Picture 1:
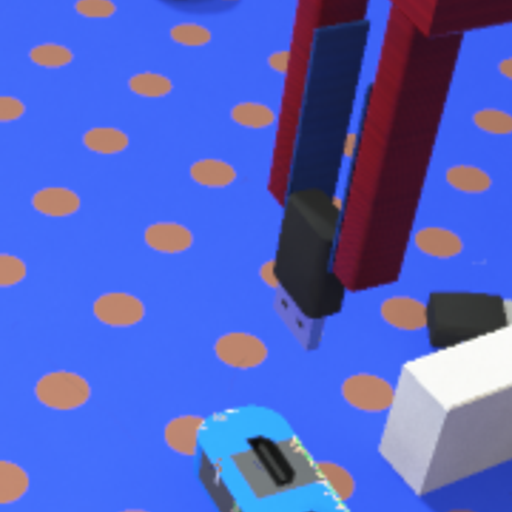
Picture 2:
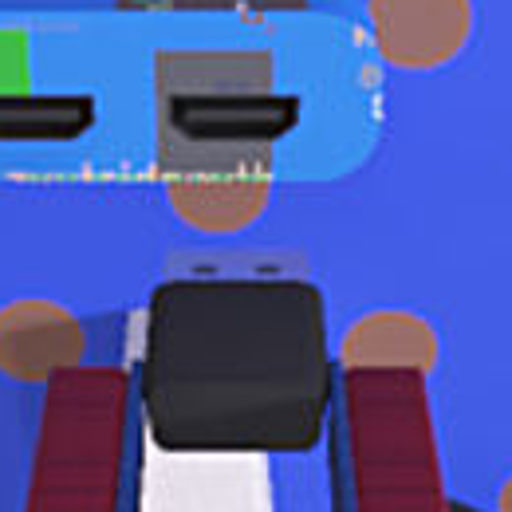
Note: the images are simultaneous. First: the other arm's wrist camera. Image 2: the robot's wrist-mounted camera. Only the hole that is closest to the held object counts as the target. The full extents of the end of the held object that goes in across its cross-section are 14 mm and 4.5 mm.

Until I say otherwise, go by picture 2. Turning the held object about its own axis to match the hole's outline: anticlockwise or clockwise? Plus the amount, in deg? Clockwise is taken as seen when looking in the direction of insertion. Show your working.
Across its tip, its midline runs from (165, 269) to (306, 269)
Matched to the hole, that would run from (165, 269) to (306, 269)
So it's rolled about 0°
=> 0 degrees

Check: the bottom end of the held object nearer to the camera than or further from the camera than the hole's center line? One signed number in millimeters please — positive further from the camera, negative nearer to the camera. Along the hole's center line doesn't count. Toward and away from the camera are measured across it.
-0.1
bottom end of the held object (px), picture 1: (299, 327)
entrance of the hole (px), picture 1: (273, 459)
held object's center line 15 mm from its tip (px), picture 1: (311, 267)
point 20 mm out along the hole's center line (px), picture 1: (286, 393)
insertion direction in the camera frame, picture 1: [-0.07, 0.63, 0.77]
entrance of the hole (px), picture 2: (234, 117)
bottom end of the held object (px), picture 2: (236, 269)
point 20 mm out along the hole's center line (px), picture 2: (233, 192)
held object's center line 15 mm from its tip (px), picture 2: (236, 346)
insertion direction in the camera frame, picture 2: [0.00, -0.46, 0.89]
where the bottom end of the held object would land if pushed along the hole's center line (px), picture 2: (236, 116)
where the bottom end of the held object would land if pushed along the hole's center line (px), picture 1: (271, 459)

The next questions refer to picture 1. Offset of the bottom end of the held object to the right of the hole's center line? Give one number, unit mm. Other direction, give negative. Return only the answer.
-0.3
